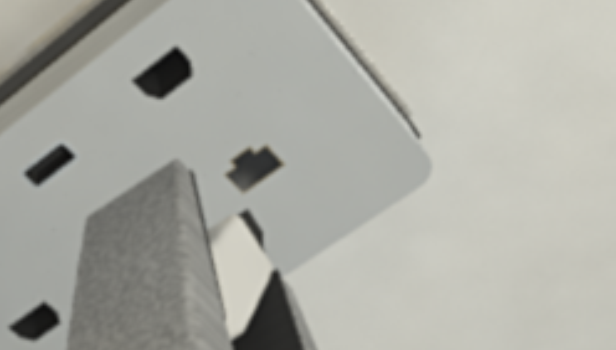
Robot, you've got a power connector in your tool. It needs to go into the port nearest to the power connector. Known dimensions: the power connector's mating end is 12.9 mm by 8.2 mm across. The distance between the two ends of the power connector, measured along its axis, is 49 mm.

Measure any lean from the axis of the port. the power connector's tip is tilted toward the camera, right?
no
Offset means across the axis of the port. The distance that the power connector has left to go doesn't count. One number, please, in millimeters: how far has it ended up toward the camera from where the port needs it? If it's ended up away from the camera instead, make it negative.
-10.2 mm
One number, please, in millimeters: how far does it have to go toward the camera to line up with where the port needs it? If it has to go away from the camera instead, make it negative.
+10.2 mm
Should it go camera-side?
Yes.
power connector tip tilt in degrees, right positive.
14
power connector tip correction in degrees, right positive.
-14
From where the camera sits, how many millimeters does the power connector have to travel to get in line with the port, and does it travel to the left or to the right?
5.4 mm, to the left
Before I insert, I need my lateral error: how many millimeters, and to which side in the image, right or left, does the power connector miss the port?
5.4 mm, right
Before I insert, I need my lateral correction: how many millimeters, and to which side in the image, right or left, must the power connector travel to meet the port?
5.4 mm, left
